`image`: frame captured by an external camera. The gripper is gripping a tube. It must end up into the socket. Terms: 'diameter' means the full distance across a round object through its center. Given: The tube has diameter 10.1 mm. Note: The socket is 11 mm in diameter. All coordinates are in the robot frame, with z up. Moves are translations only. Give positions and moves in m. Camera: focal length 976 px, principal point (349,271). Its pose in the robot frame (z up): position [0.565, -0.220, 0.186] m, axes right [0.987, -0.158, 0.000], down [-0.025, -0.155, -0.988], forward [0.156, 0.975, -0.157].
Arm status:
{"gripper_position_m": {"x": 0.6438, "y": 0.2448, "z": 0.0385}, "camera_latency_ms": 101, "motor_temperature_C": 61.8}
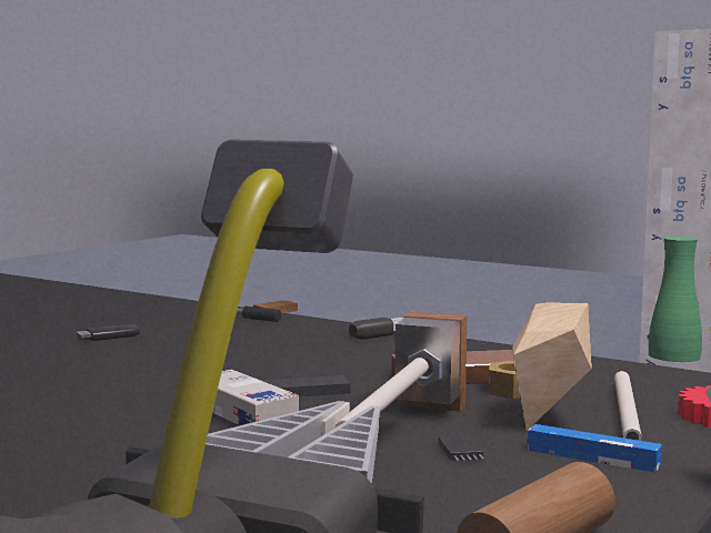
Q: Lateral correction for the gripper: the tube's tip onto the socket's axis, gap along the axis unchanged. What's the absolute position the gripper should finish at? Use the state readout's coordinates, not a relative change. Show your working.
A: Now at {"x": 0.6438, "y": 0.2448, "z": 0.0385}
Move by {"x": 0.0000, "y": 0.0000, "z": -0.0035}
x: 0.6438 + 0.0000 = 0.6438
y: 0.2448 + 0.0000 = 0.2448
z: 0.0385 - 0.0035 = 0.0350
Answer: {"x": 0.6438, "y": 0.2448, "z": 0.0350}
